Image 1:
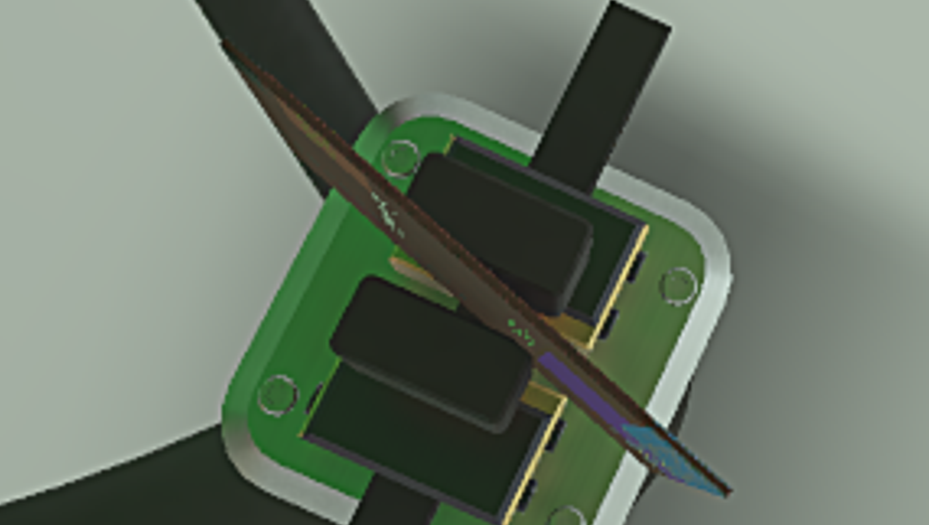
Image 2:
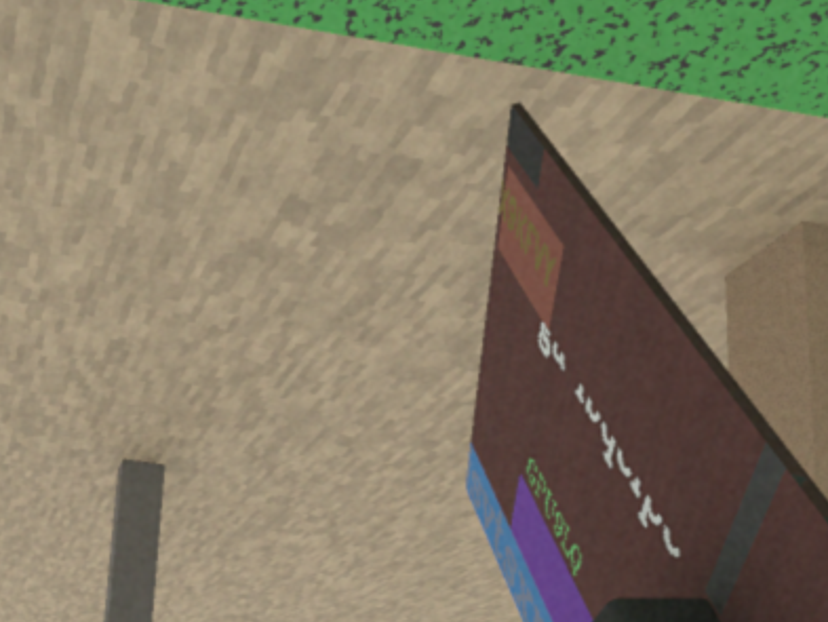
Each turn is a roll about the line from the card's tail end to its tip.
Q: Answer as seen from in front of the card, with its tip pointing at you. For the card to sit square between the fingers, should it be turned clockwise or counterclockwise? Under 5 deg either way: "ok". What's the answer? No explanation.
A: Counterclockwise
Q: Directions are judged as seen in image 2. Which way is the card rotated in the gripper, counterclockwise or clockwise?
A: Counterclockwise
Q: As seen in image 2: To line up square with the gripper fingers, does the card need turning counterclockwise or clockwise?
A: Clockwise
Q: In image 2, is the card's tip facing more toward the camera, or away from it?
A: Away
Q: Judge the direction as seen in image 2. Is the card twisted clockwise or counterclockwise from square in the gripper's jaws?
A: Counterclockwise
